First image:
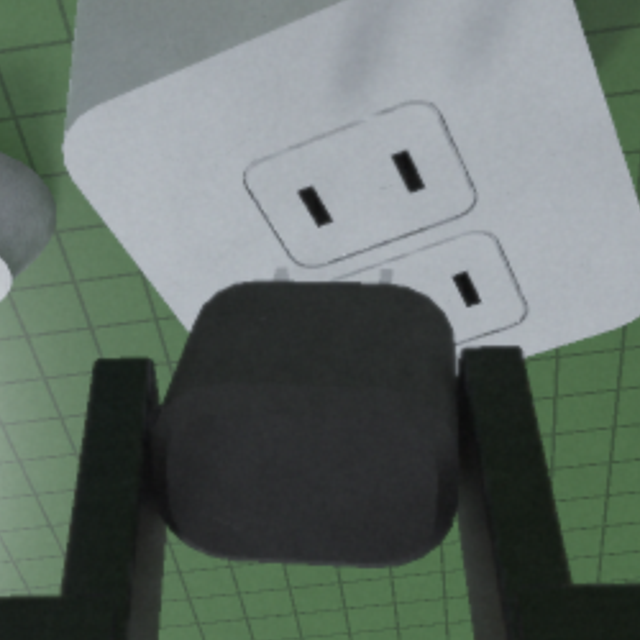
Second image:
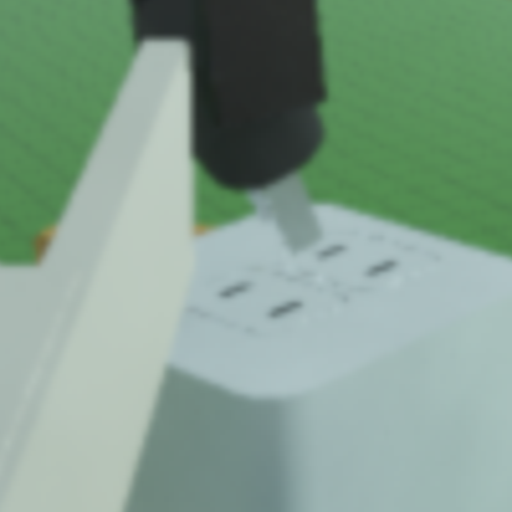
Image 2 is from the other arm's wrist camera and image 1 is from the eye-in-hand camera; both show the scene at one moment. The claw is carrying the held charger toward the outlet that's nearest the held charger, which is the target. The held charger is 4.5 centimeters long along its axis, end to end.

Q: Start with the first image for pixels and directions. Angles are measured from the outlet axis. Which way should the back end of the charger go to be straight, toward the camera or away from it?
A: Away from the camera, by 23°.
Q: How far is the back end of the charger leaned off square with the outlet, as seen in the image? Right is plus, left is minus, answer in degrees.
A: -6°
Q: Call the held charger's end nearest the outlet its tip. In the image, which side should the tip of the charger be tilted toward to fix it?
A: Left
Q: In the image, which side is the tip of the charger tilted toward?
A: Right
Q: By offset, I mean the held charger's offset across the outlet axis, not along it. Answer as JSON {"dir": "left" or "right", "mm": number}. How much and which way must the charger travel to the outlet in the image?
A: {"dir": "right", "mm": 4.8}
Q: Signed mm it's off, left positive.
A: 4.8 mm
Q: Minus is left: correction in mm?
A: 4.8 mm
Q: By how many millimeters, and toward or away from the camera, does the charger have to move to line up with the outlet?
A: 4.3 mm toward the camera.
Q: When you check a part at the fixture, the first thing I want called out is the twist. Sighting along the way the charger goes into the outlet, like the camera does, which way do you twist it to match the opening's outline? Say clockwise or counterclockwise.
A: counterclockwise
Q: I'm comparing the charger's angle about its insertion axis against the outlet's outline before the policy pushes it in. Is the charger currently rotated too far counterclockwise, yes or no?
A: No.
